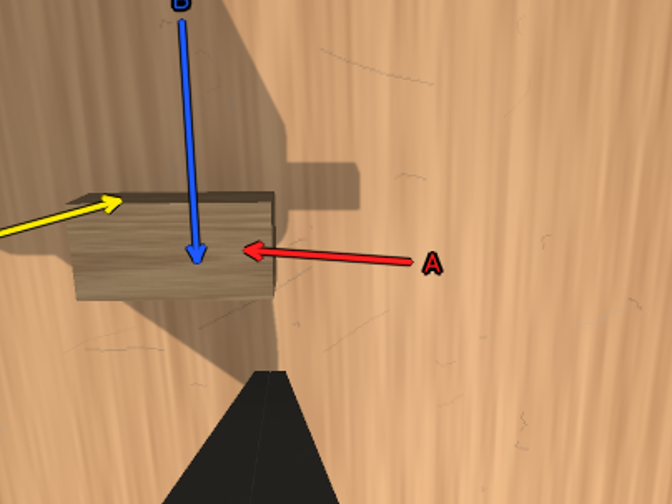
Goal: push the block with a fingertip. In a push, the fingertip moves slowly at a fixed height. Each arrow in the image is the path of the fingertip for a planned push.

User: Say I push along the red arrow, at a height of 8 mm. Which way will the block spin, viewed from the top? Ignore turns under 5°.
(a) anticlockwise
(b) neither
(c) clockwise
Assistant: b
